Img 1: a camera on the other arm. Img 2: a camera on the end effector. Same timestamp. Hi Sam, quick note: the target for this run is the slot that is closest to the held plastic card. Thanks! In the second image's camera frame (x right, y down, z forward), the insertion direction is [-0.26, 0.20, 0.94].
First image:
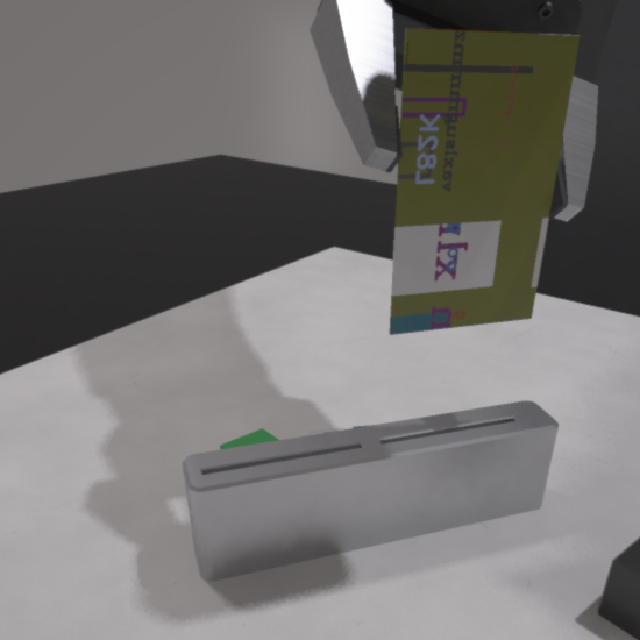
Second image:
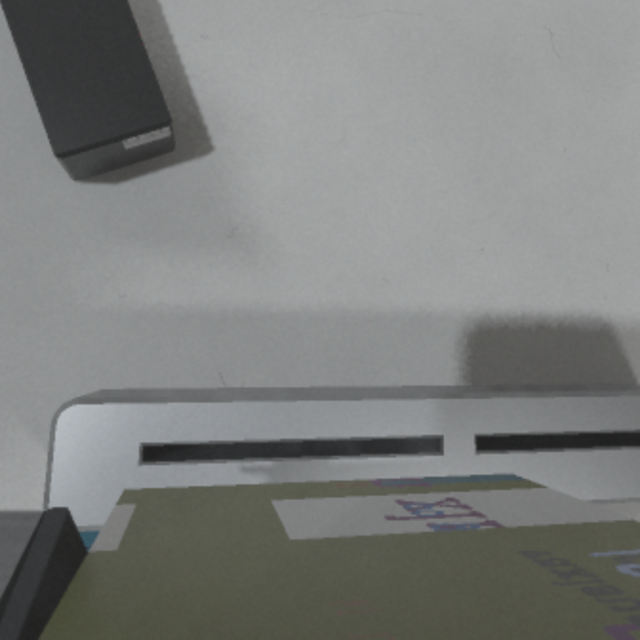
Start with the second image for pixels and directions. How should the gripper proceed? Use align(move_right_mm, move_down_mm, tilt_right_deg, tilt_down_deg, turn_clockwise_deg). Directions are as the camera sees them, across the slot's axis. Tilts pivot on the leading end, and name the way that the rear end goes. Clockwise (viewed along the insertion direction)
align(0.5, -0.2, 0, 0, 0)
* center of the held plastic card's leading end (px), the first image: [462, 326]
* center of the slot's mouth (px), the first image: [450, 429]
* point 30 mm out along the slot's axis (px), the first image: [458, 356]
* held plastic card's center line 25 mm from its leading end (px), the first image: [471, 253]
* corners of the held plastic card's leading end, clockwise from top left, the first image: [393, 333], [526, 318], [528, 319], [394, 335]
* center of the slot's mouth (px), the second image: [298, 449]
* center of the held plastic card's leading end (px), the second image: [329, 484]
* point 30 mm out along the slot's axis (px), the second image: [322, 471]
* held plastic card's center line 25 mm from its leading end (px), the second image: [365, 519]
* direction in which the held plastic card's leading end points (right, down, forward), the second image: [-0.26, 0.20, 0.94]
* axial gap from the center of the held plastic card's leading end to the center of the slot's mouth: 41.0 mm
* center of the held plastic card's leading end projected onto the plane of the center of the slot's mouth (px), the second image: [296, 450]
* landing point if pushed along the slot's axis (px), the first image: [451, 429]
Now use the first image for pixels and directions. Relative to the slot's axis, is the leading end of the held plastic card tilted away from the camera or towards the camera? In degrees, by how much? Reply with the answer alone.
0°
